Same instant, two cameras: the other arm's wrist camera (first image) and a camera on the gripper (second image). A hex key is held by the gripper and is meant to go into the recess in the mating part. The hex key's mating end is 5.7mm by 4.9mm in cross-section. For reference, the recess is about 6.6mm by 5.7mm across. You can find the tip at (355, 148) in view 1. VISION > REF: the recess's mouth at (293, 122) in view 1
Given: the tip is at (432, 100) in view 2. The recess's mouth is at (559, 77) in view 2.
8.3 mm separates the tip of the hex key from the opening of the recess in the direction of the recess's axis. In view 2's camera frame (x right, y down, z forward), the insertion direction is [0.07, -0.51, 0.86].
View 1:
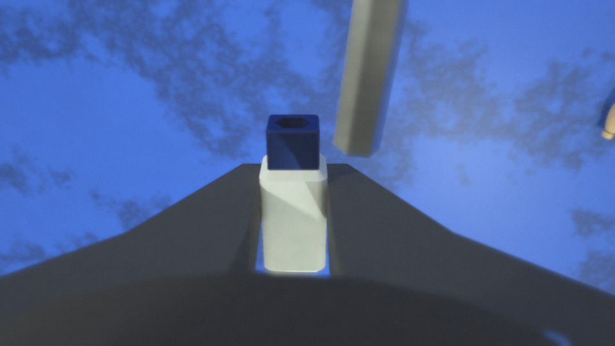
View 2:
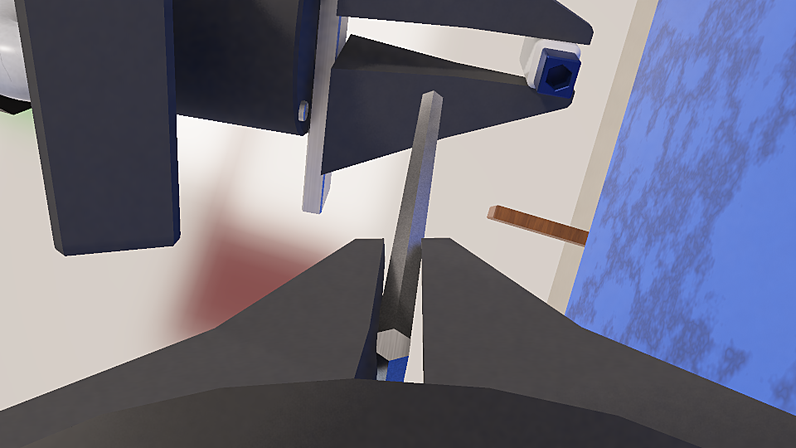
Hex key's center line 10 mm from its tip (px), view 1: (369, 67)
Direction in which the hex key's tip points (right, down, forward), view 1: [-0.10, 0.87, 0.48]
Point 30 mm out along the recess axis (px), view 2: (581, 121)
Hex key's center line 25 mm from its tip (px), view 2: (423, 151)
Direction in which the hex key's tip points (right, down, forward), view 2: [0.12, -0.59, 0.80]
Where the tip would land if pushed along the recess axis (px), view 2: (432, 89)
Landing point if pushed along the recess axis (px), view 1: (352, 207)
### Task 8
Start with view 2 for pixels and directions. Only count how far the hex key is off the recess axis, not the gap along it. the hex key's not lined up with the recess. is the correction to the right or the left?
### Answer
to the right
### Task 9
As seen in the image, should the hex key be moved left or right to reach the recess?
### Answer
Right
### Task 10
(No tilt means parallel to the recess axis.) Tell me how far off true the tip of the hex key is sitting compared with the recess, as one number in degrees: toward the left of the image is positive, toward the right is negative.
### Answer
-4°
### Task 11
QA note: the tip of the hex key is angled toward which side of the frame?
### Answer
Right
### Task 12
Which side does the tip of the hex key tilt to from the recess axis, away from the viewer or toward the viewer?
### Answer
Toward
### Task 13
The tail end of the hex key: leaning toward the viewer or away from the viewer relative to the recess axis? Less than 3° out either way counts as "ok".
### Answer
Away
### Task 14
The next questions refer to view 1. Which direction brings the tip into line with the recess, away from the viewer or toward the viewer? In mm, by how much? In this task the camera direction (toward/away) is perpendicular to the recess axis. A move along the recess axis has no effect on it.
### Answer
30.0 mm away
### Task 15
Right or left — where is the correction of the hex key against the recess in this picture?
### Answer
Left
